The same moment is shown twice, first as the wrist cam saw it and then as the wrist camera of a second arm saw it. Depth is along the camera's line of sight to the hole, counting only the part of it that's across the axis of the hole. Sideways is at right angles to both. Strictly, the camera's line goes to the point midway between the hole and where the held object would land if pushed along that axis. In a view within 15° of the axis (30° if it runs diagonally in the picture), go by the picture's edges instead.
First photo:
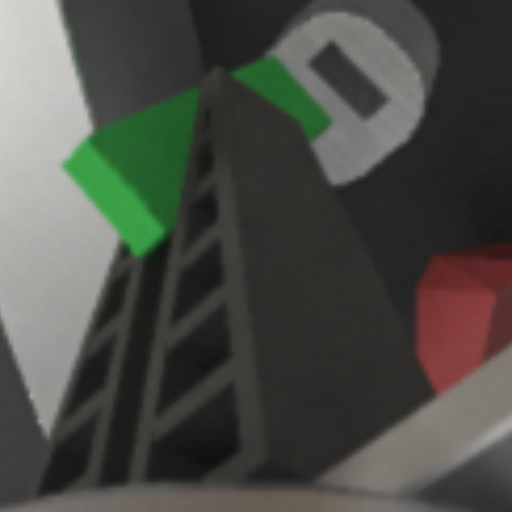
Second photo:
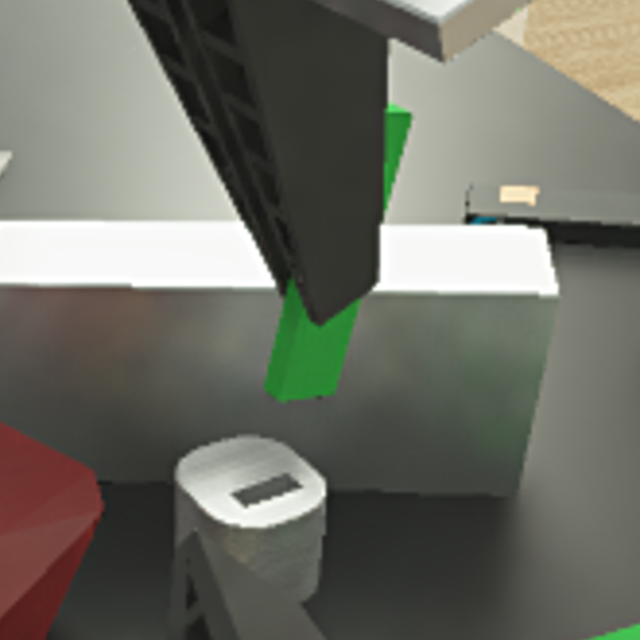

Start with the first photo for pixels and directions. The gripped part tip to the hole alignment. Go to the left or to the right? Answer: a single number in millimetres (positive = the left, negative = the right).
-6.7
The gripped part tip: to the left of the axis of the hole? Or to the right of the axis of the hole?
Left
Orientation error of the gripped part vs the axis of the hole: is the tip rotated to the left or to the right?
Right
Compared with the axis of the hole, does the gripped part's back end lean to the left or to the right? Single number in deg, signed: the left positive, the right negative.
11
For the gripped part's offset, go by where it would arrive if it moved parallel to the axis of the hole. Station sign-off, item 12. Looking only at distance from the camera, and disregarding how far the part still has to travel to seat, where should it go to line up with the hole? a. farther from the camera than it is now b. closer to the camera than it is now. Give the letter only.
a
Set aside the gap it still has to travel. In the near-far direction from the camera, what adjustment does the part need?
Move it farther from the camera.
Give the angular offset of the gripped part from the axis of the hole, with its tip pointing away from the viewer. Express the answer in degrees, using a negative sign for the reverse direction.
4
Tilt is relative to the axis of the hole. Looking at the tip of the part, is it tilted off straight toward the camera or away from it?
Away
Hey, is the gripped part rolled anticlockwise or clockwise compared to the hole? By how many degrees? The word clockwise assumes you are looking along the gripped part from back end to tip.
Anticlockwise, 2 deg
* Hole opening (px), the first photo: (348, 81)
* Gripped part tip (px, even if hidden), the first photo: (293, 99)
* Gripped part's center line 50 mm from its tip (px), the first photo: (140, 183)
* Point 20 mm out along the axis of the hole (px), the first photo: (326, 124)
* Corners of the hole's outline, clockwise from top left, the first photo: (306, 62), (331, 39), (390, 100), (364, 122)
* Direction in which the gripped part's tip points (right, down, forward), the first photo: [0.42, -0.25, 0.87]
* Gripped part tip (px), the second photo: (298, 393)
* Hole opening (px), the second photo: (266, 490)
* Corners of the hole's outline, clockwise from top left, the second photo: (228, 493), (287, 472), (304, 487), (244, 508)
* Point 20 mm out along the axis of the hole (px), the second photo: (270, 410)
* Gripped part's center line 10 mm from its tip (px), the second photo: (310, 348)
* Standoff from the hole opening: 22.0 mm
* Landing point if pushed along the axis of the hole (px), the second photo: (292, 480)
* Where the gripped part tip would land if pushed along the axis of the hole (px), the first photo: (321, 55)
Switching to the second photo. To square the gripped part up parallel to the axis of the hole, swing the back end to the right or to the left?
Left
